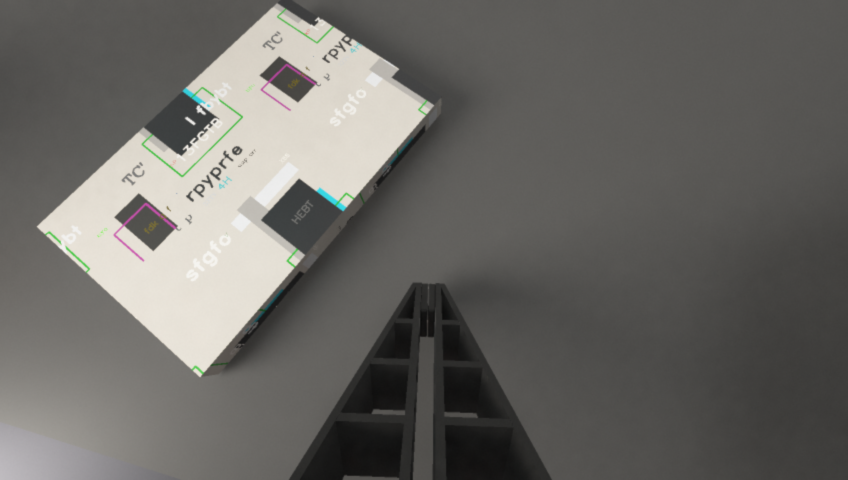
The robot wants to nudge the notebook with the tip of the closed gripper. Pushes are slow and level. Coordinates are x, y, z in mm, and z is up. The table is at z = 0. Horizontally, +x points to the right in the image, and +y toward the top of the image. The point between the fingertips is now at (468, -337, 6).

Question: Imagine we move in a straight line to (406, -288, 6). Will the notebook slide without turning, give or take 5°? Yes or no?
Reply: Yes

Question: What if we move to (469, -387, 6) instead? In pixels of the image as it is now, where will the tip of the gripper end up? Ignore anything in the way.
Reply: (431, 452)

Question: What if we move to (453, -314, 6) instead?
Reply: (386, 232)
